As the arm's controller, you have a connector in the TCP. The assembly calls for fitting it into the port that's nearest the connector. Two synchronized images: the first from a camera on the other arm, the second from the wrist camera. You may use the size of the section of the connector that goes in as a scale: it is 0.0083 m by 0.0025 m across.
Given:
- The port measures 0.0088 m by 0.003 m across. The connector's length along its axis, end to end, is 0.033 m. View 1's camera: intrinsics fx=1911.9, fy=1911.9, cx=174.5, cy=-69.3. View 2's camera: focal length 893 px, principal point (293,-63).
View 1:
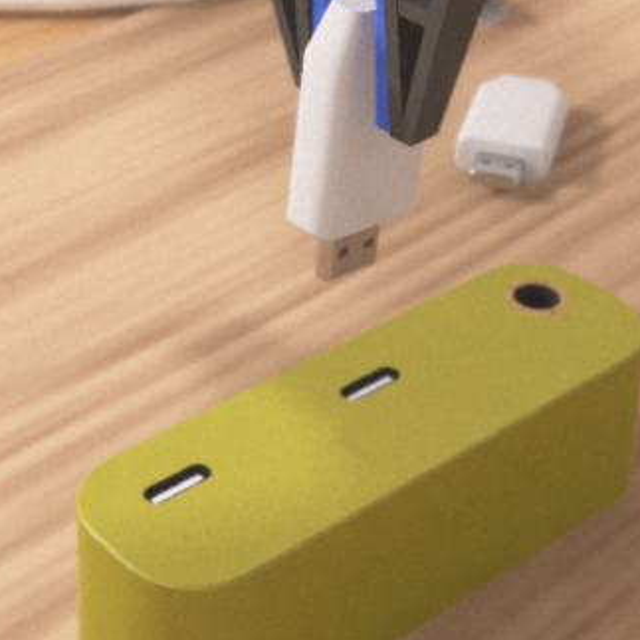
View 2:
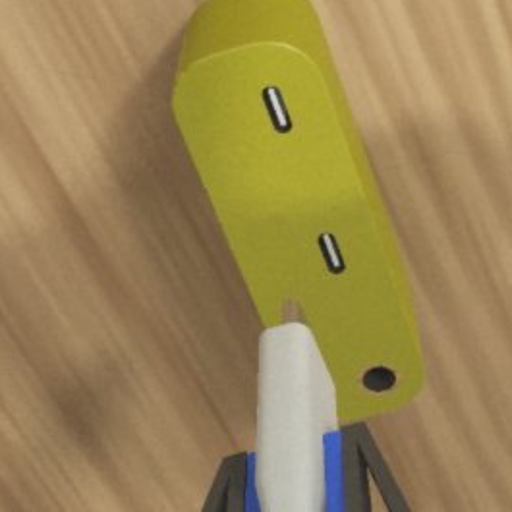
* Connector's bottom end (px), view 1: (344,268)
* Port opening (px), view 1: (370,383)
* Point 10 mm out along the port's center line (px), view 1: (373,311)
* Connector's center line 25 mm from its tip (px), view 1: (369,63)
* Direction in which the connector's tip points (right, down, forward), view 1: [-0.07, 0.93, 0.37]
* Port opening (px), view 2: (331,253)
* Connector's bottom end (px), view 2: (297,318)
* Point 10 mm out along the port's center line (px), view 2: (334,298)
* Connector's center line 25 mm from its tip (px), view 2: (300,495)
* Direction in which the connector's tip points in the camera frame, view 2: [-0.01, -0.43, 0.90]
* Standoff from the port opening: 21 mm
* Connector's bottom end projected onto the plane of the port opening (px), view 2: (295,219)
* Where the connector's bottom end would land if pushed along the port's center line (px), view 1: (337,426)
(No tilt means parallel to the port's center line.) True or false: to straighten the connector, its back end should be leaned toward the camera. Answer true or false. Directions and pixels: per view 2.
true
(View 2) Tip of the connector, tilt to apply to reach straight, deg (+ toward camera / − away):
-4°
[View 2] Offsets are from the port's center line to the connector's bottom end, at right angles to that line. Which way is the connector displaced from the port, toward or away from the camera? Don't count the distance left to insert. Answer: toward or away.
toward
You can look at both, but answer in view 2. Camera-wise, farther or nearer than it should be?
Nearer
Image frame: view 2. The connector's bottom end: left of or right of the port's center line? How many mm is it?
Left, 6 mm
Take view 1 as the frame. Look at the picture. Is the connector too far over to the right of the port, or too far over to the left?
left
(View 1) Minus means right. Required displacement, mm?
-3 mm
